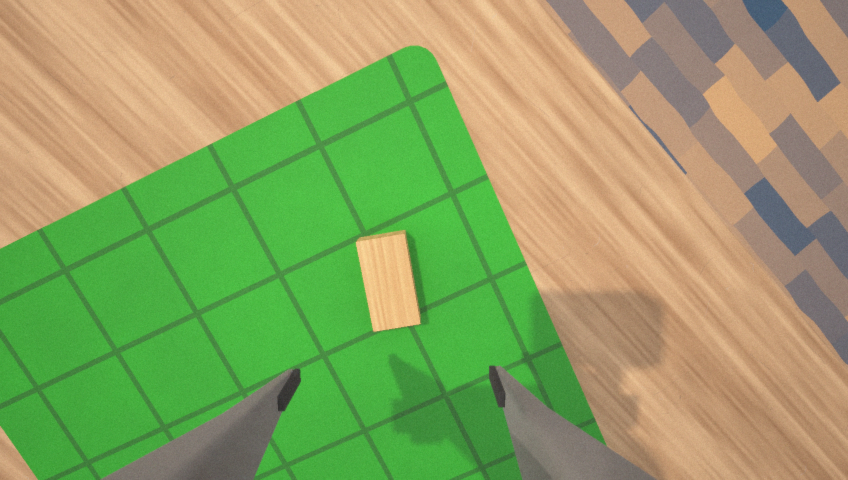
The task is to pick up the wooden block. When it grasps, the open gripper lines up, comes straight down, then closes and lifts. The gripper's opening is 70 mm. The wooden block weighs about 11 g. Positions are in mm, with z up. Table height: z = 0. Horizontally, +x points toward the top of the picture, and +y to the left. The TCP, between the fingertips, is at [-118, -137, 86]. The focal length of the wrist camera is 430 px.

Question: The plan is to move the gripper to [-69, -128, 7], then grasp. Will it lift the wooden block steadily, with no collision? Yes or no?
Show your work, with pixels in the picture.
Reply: Open fingertips: [318, 219] and [449, 217]
Their height above the table: 7 mm
Way in: clear.
Between the pads: nothing. They close 4 mm to the side of it.
Answer: No

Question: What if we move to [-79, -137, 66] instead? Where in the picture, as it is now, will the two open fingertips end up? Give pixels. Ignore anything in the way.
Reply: [309, 262] and [483, 259]

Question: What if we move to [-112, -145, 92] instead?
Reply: [317, 368] and [514, 364]
